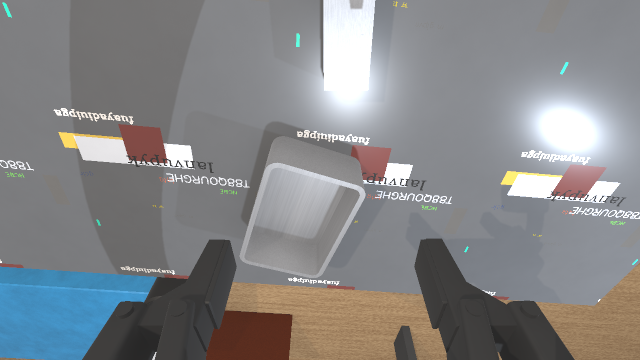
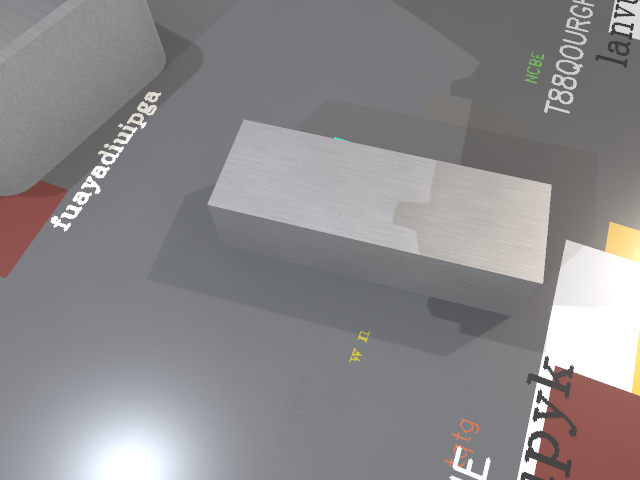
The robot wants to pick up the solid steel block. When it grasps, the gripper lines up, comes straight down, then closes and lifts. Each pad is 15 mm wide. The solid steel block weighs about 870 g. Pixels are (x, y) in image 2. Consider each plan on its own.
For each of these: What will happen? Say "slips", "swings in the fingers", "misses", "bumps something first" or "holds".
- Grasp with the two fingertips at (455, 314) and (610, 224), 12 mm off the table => slips
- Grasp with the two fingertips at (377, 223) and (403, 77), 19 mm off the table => bumps something first
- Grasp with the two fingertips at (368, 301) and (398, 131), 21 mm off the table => holds
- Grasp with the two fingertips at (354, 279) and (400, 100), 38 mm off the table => misses
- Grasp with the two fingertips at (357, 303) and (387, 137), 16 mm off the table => holds
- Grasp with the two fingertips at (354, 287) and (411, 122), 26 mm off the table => holds
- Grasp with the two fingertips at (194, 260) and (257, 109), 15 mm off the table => swings in the fingers
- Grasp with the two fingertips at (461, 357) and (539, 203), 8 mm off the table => swings in the fingers
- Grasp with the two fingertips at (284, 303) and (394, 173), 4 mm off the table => swings in the fingers
